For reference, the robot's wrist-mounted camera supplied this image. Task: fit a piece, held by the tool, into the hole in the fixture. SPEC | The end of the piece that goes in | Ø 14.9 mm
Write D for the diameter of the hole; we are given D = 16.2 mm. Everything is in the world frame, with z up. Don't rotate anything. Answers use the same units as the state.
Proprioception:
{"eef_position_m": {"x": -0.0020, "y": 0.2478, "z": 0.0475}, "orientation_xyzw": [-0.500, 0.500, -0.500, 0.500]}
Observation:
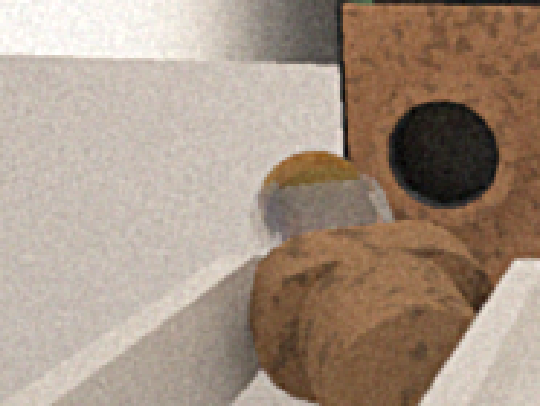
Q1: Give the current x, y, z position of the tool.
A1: {"x": -0.0020, "y": 0.2478, "z": 0.0475}
